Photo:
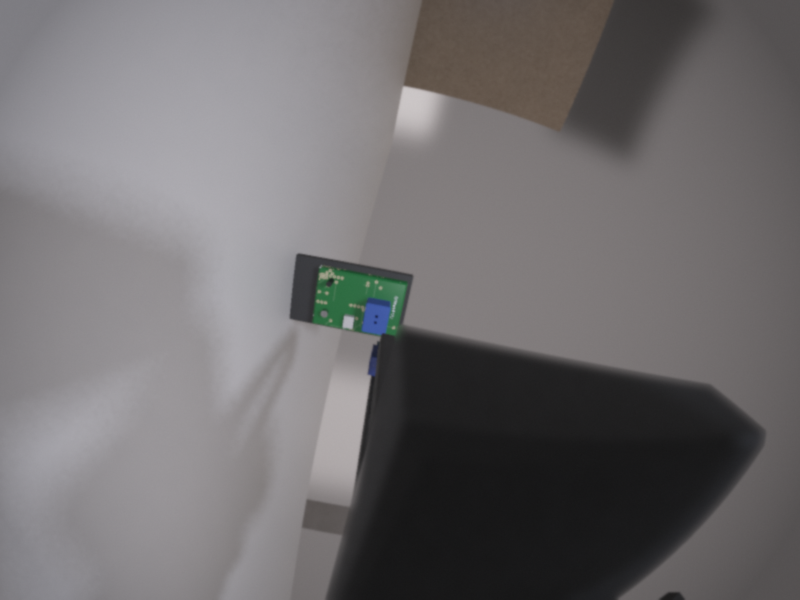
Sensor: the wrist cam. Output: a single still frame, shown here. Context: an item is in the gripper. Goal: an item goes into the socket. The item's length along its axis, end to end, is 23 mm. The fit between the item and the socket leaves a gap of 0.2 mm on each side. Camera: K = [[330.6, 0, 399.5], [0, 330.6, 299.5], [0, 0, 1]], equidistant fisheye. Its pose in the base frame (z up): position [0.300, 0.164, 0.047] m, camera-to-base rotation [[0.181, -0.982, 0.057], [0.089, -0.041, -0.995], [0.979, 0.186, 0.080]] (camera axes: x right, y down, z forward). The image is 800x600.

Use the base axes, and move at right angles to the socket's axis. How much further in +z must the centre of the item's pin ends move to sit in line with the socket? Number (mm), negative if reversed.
-2
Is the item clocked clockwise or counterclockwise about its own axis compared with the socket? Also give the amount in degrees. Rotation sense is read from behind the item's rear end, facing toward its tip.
Unclear from this view: somewhere between 9° clockwise and 20° counterclockwise. A closer look or another angle would help.
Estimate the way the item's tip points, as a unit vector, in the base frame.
[0.27, -0.96, 0.01]
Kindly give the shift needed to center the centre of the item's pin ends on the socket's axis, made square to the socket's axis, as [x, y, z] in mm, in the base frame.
[0.2, 0.1, -2.2]
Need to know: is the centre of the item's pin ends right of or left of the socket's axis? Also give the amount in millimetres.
right, 2 mm
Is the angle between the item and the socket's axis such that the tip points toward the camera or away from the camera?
away
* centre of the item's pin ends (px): (377, 345)
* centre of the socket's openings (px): (375, 319)
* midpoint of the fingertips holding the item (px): (382, 357)
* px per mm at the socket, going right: 1.9
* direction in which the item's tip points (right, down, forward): [-0.03, -0.23, 0.97]
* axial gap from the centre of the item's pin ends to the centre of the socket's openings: 29 mm
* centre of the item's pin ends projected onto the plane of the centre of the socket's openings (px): (379, 320)
